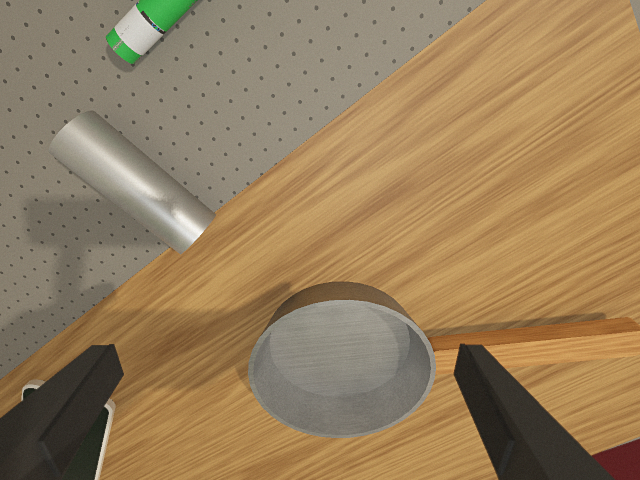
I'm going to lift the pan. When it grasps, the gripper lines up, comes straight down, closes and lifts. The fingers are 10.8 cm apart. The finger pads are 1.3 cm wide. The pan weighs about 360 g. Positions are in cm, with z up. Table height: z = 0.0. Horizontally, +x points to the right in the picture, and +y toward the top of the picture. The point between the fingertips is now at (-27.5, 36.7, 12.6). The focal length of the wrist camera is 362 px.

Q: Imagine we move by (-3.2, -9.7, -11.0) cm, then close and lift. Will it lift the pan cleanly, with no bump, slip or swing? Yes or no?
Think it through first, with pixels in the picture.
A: Open fingertips: (184, 348) and (336, 347)
Their height above the table: 1.6 cm
Way in: clear.
The fingers overlap it by 1.7 cm from their tips.
Width at the pads: 0.9 cm
Once gripped, the pads press on it about 15° from head-on.
Weight: about 360 g
Center of mass: (359, 352), 7.4 cm horizontally from the middle of where it's gripped
That's more twist than the pads can resist.
Answer: No

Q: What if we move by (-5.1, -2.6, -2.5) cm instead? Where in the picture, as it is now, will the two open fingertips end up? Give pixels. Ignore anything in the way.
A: (41, 362) and (302, 362)

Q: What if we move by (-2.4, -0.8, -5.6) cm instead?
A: (131, 284) and (361, 284)

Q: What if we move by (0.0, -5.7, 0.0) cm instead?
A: (155, 469) and (431, 468)

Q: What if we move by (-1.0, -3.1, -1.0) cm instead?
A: (125, 400) and (407, 399)
